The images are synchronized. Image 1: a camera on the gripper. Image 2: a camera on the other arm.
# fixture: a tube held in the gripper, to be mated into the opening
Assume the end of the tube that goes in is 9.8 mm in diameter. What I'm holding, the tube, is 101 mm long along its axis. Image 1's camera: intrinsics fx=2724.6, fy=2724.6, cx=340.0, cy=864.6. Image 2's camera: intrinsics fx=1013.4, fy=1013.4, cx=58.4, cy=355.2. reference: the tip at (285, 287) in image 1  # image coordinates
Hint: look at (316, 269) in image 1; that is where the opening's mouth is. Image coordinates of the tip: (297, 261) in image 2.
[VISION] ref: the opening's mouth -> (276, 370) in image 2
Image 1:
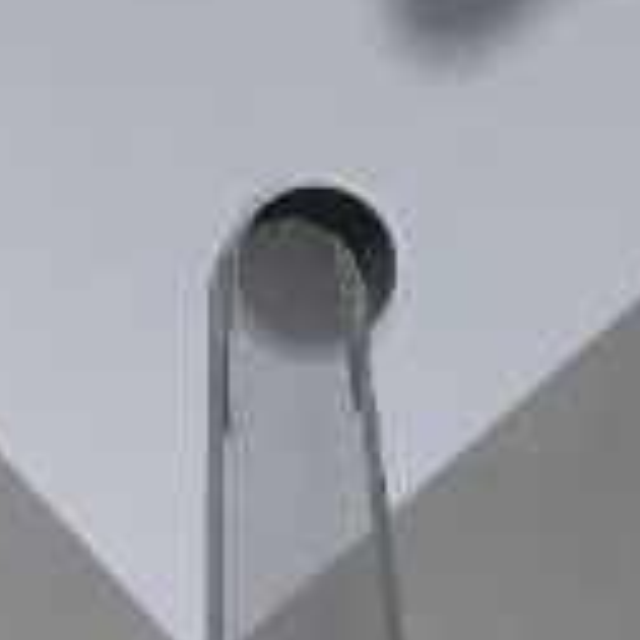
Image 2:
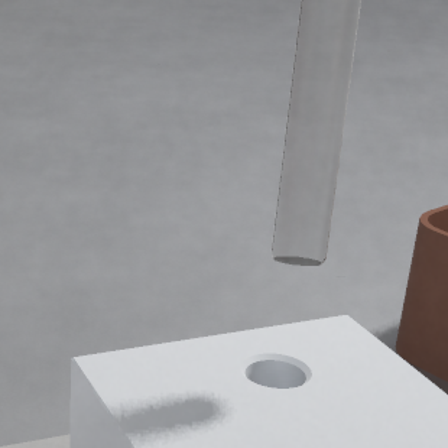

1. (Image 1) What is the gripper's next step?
Tilt the tube's back end 2 deg to the left and 13 deg toward the top of the picture, pivoting on its tip. Shift the tube 1.8 mm to the right and 2.1 mm toward the bottom of the picture. Then push it straight in.
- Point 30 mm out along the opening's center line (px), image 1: (312, 334)
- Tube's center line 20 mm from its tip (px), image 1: (292, 414)
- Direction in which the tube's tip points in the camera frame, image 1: [-0.04, -0.54, 0.84]
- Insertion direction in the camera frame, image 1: [0.00, -0.34, 0.94]
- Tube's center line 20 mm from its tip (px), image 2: (312, 148)
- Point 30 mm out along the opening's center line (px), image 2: (293, 226)
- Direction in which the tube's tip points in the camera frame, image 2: [-0.06, 0.96, 0.28]
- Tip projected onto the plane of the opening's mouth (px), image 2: (282, 377)
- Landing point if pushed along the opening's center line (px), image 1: (291, 240)
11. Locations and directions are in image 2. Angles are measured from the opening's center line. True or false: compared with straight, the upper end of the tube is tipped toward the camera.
False
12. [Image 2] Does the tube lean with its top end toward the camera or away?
away
